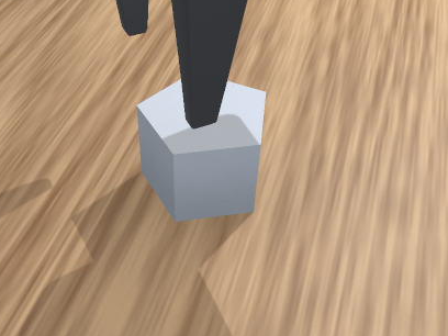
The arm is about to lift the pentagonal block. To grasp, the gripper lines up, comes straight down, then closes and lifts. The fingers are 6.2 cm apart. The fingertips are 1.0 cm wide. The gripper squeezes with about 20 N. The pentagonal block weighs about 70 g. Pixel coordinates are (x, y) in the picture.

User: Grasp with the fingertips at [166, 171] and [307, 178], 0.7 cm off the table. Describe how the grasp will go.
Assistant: A finger hits the pentagonal block on the way in.
